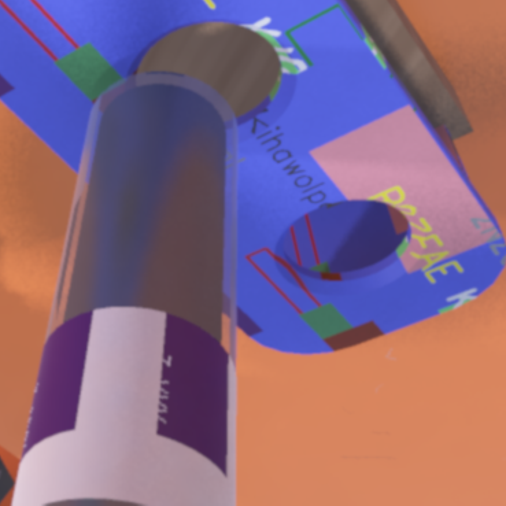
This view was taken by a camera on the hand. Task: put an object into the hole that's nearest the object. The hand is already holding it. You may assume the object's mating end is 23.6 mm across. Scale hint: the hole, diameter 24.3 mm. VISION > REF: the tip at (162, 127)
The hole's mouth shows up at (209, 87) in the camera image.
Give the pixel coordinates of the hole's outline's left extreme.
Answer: (137, 97)
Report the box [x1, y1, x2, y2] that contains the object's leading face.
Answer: [96, 74, 229, 176]
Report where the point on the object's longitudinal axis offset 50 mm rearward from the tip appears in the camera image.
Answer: (135, 388)
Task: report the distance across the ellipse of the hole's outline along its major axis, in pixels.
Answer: 148 px
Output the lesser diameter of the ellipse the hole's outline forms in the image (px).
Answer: 109 px
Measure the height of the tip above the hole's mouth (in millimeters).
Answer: 8 mm
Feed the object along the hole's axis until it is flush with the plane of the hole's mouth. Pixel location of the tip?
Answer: (159, 94)
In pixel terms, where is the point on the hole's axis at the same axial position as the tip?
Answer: (215, 121)
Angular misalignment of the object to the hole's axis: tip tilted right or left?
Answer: right
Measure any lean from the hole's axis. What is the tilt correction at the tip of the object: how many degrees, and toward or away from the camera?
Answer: 5° toward the camera
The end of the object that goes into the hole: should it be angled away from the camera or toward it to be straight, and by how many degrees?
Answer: Toward the camera, 5°
